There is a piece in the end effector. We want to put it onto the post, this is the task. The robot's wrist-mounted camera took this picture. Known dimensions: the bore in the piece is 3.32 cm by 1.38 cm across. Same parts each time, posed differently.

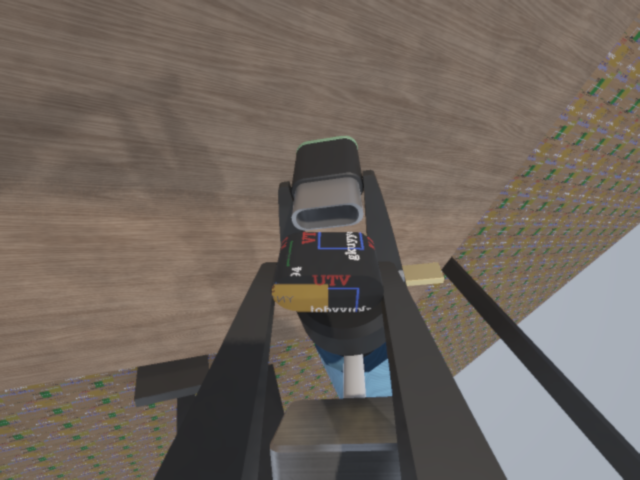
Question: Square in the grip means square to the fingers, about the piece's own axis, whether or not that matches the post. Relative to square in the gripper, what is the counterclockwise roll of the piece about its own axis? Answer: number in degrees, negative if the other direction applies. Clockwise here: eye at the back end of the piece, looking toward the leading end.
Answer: 0

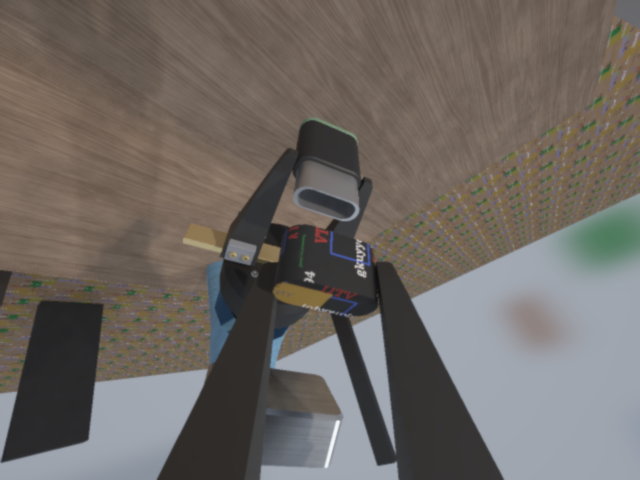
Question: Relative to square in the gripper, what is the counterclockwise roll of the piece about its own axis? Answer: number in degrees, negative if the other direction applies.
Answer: -24

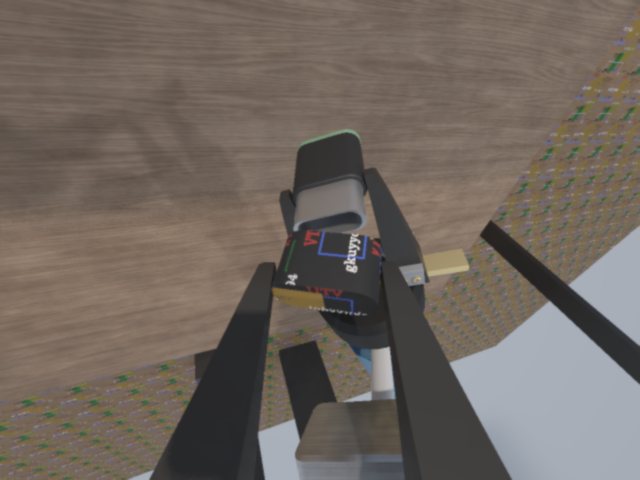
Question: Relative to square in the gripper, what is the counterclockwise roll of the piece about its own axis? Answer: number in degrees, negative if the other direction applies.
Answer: 5

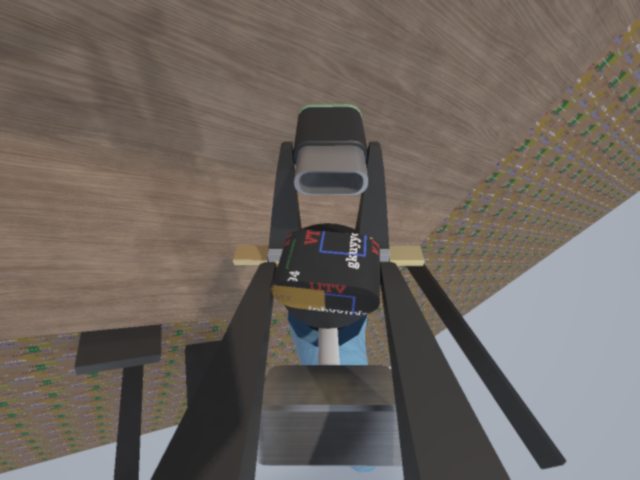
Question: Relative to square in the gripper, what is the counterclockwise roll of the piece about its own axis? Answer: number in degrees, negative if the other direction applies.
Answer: 1

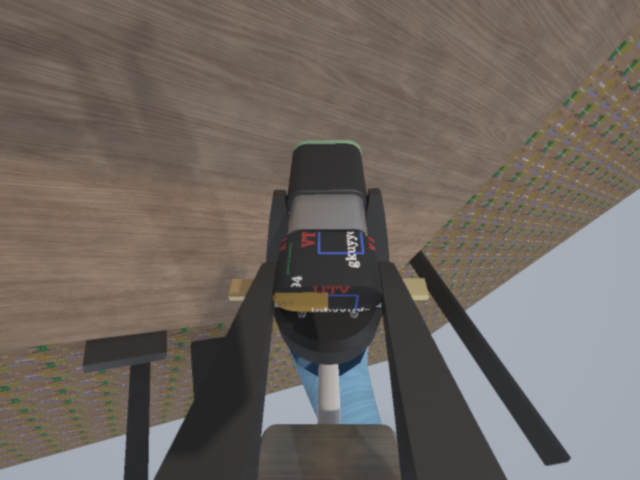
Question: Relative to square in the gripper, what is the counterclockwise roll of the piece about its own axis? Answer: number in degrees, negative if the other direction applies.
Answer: 0

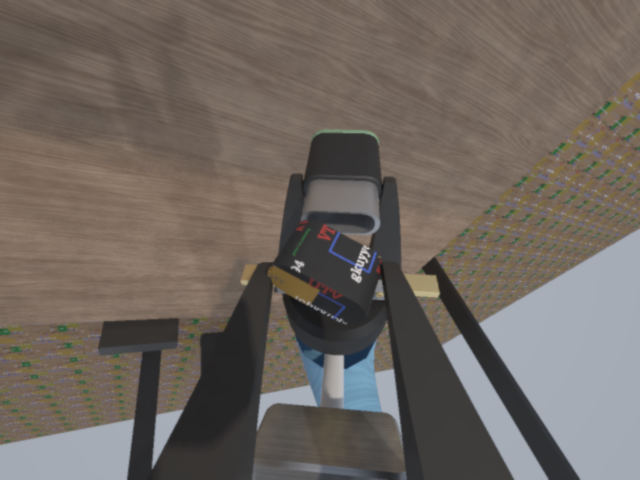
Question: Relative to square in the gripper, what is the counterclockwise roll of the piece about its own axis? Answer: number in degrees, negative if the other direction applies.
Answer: -19

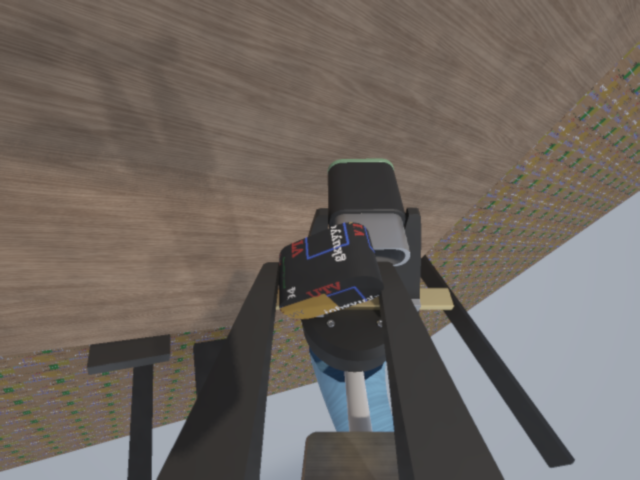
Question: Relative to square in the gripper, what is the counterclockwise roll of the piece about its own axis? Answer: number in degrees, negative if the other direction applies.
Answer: 25

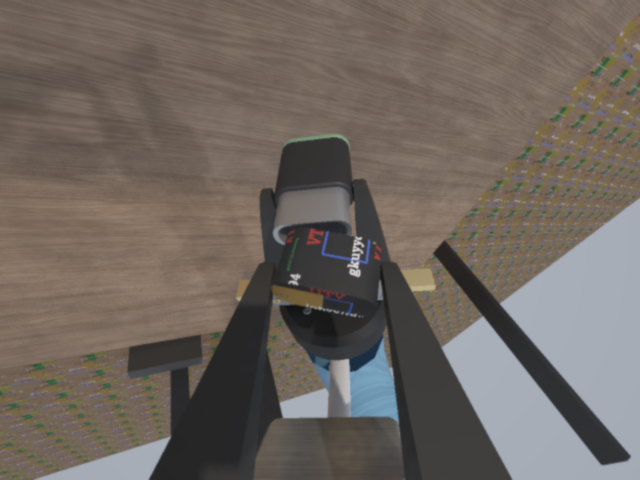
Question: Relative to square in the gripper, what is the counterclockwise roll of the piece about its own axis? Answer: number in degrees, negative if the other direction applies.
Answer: -3
